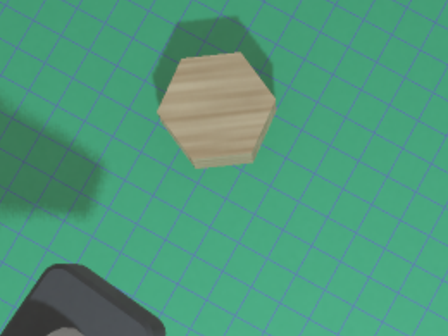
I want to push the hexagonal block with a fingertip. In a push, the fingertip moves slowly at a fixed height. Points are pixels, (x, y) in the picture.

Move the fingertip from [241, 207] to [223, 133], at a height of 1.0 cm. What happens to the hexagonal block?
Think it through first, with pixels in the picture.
In the picture, it goes mostly up.
The center of mass is at [217, 111].
The push's line passes through the center of mass.
Pushing up, through the center of mass, slides it with almost no turn.
Answer: It slides along with almost no turn.
